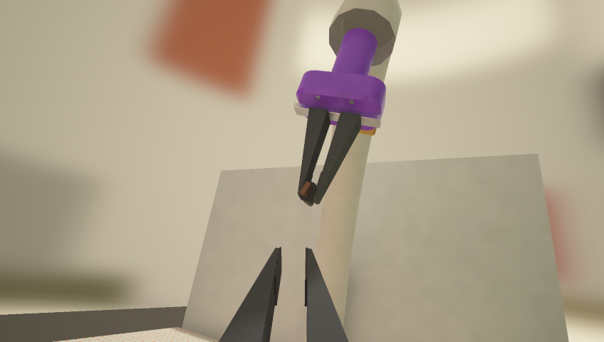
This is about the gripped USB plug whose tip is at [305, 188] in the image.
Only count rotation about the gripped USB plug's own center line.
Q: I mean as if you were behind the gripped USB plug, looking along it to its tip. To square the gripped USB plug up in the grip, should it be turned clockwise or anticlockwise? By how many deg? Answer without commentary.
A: clockwise, 15°
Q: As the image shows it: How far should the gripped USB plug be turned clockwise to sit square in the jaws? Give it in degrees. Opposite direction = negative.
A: -15
